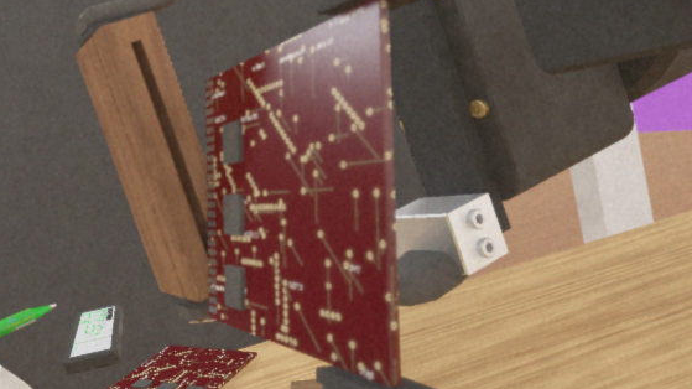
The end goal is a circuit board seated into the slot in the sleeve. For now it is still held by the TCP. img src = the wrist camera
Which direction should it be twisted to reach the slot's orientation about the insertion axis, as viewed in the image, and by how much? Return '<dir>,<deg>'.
counterclockwise,20
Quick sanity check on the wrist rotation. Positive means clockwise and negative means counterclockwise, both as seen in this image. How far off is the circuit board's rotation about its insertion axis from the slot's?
20°
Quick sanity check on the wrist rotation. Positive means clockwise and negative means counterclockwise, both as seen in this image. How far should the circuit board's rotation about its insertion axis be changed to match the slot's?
-20°
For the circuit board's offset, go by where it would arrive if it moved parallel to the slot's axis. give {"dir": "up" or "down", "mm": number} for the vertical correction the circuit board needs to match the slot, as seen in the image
{"dir": "up", "mm": 10}
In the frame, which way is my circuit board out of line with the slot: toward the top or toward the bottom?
bottom
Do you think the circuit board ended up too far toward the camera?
No
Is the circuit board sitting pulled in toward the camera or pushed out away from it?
Pushed out away from the camera, 6 mm.
